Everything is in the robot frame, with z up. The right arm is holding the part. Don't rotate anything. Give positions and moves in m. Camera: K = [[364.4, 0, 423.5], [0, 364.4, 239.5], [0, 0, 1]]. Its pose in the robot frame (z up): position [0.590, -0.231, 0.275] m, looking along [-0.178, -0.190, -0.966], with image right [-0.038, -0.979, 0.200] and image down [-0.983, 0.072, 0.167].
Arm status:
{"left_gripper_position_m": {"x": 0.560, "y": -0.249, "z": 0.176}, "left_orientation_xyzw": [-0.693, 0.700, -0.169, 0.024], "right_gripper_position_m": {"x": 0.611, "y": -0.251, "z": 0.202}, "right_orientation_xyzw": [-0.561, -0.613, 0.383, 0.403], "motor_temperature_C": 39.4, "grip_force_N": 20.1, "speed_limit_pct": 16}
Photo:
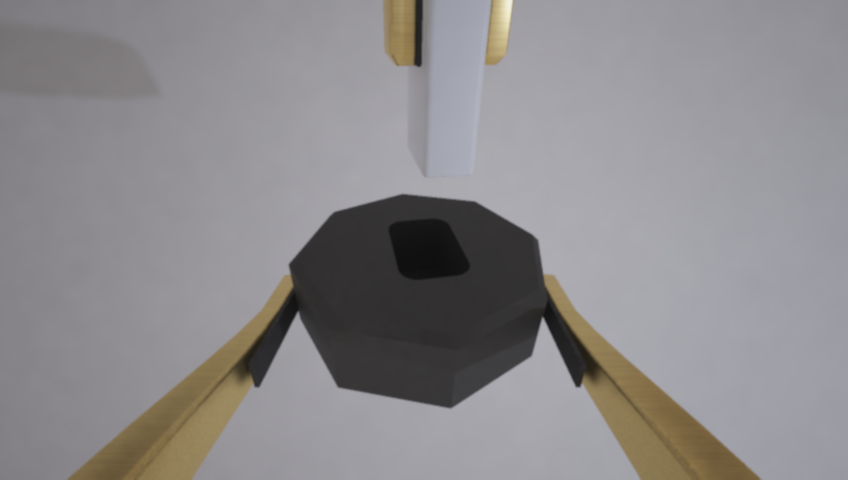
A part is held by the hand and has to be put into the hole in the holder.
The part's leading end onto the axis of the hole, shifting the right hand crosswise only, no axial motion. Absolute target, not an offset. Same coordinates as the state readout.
{"x": 0.611, "y": -0.249, "z": 0.202}

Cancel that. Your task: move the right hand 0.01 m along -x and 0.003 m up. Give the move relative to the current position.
{"x": -0.010, "y": 0.000, "z": 0.003}

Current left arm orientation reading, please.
[-0.693, 0.700, -0.169, 0.024]
